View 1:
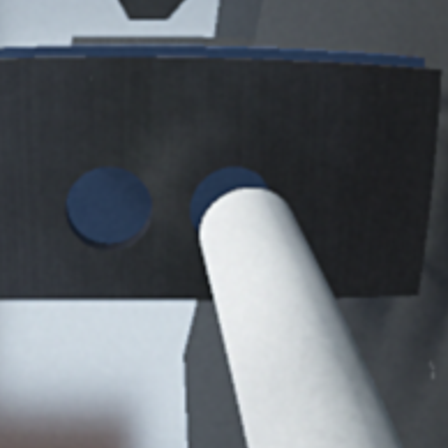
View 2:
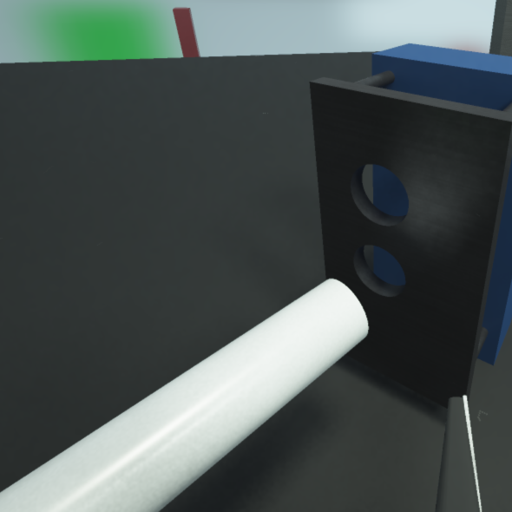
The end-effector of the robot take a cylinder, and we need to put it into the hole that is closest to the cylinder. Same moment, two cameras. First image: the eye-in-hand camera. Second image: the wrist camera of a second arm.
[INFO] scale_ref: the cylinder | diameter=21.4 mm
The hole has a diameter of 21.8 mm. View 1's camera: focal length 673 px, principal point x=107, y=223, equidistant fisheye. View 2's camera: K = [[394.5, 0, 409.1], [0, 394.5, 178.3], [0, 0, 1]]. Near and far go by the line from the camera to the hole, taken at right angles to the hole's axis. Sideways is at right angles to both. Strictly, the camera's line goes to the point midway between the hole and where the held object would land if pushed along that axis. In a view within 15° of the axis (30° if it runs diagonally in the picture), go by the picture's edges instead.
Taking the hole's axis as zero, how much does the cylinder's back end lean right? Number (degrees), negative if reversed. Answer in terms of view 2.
-10
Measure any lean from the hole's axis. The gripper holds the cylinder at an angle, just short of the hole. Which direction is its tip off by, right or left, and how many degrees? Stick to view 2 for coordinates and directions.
Right, 10 degrees
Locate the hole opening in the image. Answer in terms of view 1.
x=232, y=209
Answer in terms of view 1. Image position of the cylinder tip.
x=247, y=231
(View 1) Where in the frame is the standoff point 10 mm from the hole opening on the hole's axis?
x=240, y=220
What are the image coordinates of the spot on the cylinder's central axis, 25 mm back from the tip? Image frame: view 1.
x=271, y=294
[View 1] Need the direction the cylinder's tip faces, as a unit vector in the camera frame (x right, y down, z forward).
[0.00, -0.47, 0.88]
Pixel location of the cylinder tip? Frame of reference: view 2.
x=344, y=309
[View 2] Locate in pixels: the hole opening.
x=378, y=271
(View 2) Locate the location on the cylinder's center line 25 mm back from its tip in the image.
x=274, y=361
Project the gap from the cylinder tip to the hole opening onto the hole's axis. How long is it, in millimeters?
20.3 mm
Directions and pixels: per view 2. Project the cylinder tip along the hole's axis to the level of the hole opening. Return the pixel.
x=379, y=271
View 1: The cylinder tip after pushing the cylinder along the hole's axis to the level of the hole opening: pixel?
x=232, y=209
